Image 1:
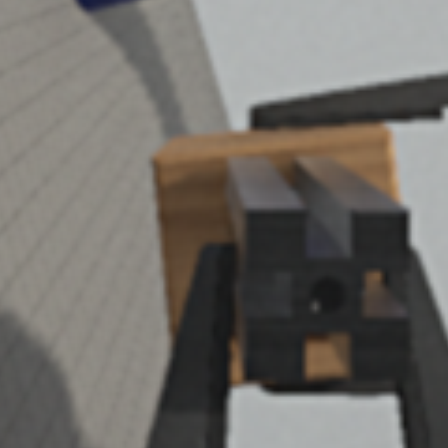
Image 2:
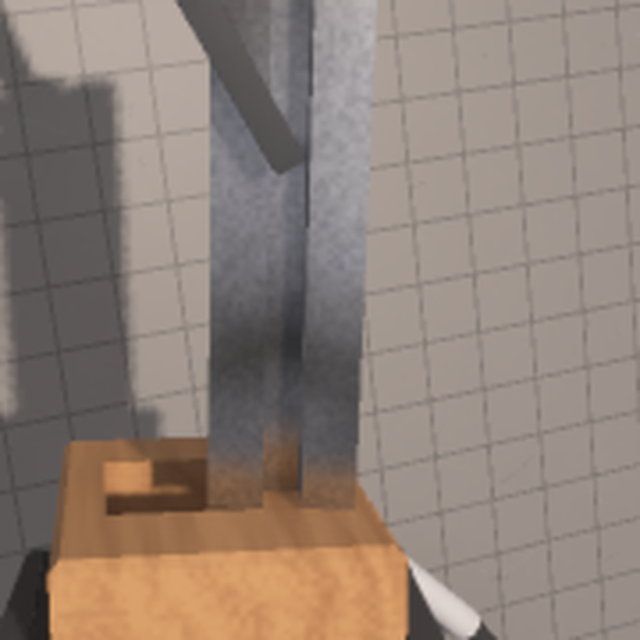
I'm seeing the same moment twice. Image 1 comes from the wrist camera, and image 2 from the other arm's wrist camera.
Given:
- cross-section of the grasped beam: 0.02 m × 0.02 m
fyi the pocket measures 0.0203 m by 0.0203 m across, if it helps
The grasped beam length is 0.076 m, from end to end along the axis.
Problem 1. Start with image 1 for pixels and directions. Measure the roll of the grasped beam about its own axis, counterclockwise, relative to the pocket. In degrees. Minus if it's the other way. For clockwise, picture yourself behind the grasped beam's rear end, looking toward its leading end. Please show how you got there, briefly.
Across its leading end, its midline runs from (226, 210) to (331, 210)
Matched to the pocket, that would run from (226, 216) to (331, 204)
So it's rolled about 7° clockwise
So: -7

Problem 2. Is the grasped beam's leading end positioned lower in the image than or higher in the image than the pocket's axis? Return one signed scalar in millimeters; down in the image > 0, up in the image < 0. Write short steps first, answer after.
Leading end at (279, 210), pocket at (281, 291)
Gap along the axis ≈ 1.0 mm
Pushed straight in, it lands at (279, 209)
Its miss has a component of 82.2 px up in the image
Scale that way ≈ 5.37 px/mm
Offset = 82.2 / 5.37 = 15.3 mm
So: -15.3

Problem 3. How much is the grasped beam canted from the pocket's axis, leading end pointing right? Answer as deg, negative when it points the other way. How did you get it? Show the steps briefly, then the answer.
Leading end at (279, 210)
50 mm back along its center line: (306, 256)
If it were straight, that would be at (280, 262)
The difference has a component of 25.2 px right
At about 6.99 px/mm, that's 25.2 / 6.99 = 3.6 mm
Its rear end leans asin(3.6 / 50) = 4° that way, so its leading end points left
So: -4
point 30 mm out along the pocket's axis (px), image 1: (282, 333)
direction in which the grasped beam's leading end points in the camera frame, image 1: [-0.06, 0.10, 0.99]
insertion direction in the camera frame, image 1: [0.01, 0.08, 1.00]
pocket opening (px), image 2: (173, 484)
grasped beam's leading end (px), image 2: (278, 476)
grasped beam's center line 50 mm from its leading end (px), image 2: (285, 132)
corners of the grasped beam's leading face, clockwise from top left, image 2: (211, 447), (340, 449), (355, 509), (208, 507)
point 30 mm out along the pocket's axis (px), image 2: (170, 283)
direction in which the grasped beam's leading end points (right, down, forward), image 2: [0.01, 0.97, 0.25]
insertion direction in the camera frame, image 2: [0.02, 0.98, 0.18]
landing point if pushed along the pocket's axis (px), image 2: (278, 483)
